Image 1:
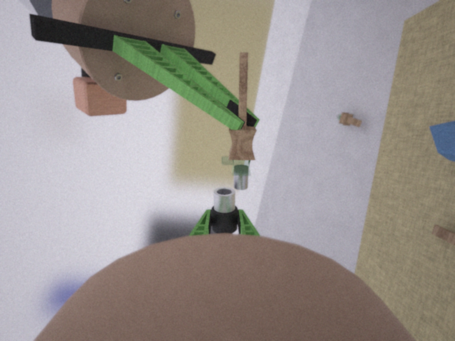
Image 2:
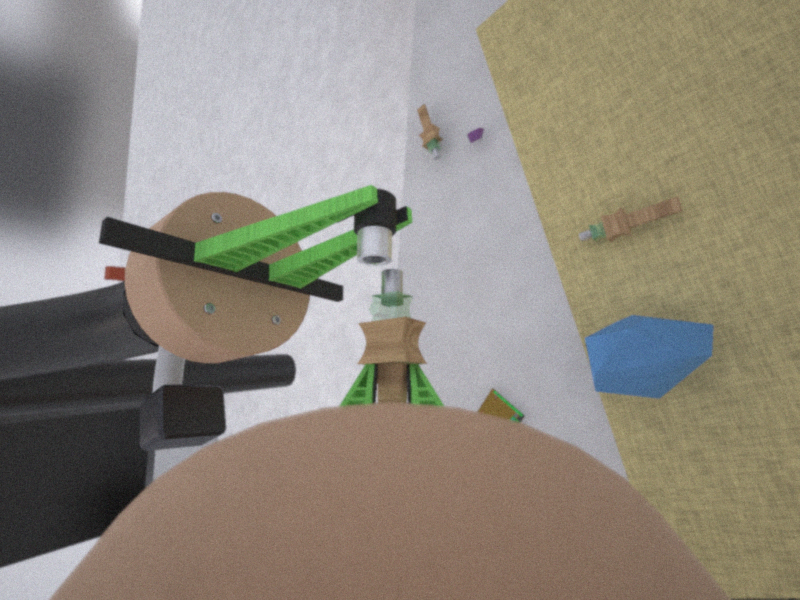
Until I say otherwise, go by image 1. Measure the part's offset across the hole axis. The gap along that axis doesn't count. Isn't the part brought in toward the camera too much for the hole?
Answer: No

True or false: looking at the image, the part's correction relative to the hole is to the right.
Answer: False

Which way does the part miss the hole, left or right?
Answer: right

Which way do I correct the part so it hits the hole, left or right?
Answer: left
